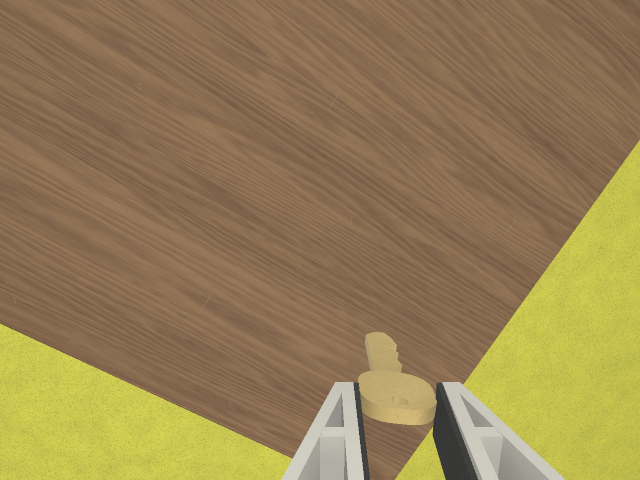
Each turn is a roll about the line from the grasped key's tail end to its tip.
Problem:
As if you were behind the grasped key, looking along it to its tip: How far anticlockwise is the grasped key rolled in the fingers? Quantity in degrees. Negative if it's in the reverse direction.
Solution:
-7
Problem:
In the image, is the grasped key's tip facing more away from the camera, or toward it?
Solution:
away
